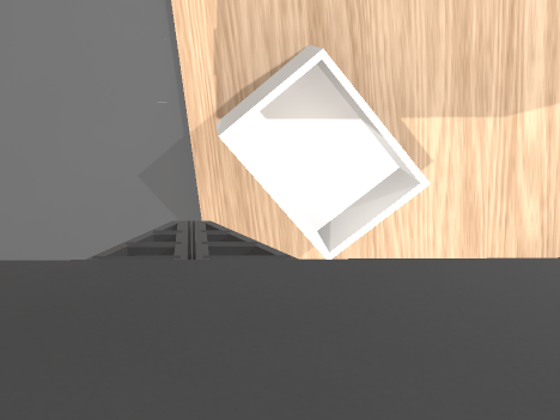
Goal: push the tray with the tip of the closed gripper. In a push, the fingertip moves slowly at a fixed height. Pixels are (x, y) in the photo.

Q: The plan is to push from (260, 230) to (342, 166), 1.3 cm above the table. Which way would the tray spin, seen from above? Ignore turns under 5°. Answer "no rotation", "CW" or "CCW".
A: CCW
